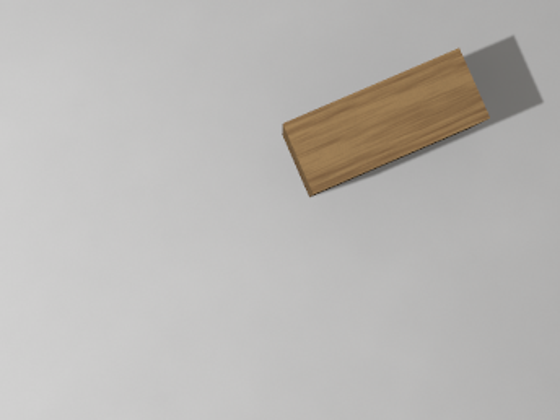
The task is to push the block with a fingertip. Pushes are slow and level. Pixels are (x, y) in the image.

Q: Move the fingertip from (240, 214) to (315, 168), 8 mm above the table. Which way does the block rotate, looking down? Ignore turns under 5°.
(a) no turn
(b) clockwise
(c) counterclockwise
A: a
